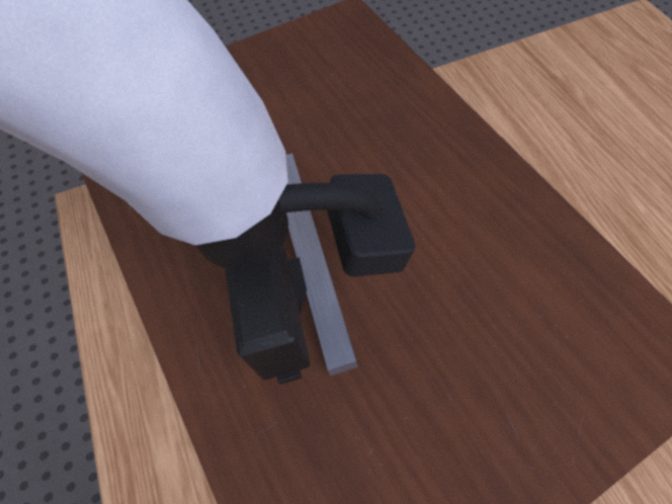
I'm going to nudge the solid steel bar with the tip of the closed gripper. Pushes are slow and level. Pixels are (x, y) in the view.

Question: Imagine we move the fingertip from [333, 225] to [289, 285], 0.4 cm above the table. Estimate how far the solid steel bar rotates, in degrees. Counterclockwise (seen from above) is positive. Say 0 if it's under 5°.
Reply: 0
